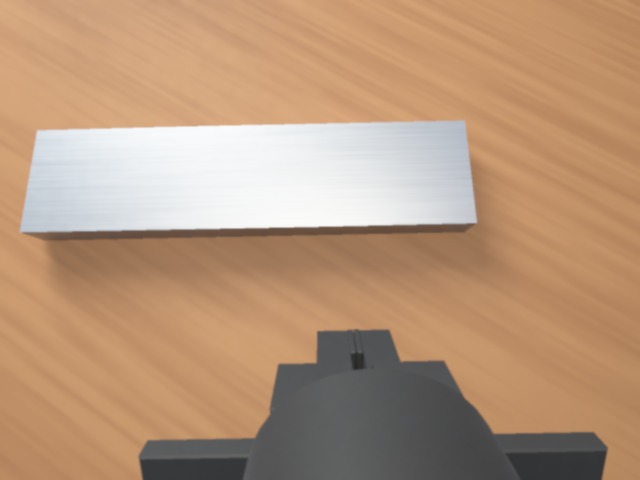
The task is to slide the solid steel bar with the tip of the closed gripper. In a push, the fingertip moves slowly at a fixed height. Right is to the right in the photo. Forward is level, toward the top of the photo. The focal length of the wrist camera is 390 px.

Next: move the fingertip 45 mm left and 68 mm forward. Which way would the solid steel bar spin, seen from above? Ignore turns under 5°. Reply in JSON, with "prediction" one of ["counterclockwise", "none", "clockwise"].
{"prediction": "none"}

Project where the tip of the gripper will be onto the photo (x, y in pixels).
(242, 179)

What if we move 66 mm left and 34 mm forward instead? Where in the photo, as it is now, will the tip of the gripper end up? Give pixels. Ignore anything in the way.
(185, 260)
